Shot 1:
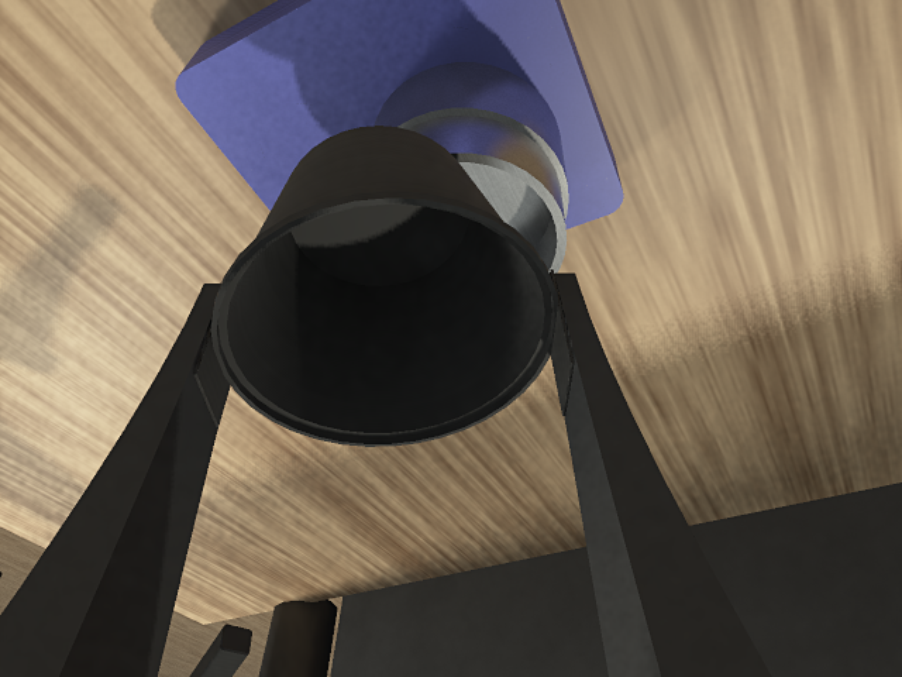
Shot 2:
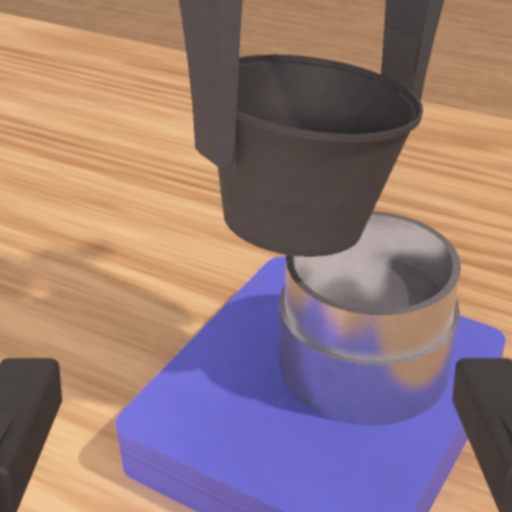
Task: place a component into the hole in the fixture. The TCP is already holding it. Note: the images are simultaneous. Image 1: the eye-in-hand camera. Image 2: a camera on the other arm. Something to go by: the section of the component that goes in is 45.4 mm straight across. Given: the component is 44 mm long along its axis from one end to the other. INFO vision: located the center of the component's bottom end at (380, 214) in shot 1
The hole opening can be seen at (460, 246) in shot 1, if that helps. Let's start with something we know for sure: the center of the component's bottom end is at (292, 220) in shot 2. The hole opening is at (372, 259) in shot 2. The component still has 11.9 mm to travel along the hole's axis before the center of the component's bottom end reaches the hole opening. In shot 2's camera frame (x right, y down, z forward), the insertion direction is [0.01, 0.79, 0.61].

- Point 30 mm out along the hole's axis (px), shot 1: (456, 324)
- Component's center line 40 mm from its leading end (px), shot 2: (311, 104)
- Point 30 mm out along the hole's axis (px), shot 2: (379, 180)
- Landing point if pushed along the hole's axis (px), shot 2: (292, 250)
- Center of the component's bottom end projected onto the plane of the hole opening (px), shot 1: (385, 186)
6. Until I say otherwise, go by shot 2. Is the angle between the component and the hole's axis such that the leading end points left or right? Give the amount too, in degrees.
Left, 7 deg
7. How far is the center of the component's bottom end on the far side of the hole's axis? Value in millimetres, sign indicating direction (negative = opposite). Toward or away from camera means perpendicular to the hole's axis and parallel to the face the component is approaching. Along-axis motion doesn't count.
2.5
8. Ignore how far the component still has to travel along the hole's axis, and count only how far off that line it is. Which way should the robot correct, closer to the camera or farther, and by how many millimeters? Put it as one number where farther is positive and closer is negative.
-2.5 mm
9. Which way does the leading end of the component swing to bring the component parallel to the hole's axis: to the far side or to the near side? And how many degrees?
Far side, 7 deg
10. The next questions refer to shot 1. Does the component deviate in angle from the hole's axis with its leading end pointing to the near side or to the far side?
Far side
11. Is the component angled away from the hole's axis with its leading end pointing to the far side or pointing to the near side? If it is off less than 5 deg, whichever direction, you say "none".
none
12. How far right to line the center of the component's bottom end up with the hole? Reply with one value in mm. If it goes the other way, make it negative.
21.4
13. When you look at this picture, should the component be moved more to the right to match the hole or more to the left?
right
